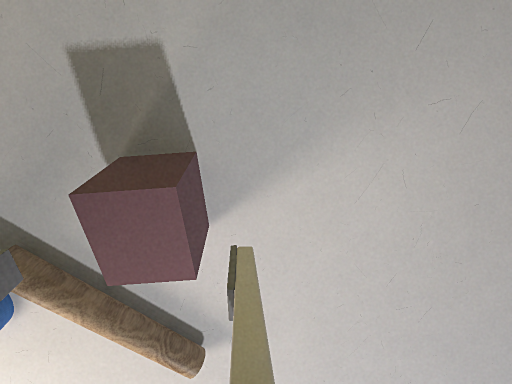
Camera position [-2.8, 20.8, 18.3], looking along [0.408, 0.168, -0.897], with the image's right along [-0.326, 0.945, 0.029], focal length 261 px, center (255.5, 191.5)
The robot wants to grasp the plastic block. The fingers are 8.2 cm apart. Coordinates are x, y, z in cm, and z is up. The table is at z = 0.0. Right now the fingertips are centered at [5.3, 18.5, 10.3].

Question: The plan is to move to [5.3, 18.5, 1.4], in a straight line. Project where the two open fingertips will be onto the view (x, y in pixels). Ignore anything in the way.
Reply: [118, 175] and [238, 174]

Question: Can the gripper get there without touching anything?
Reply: No

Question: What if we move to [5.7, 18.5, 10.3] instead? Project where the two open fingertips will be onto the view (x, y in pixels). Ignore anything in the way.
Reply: [17, 272] and [228, 268]
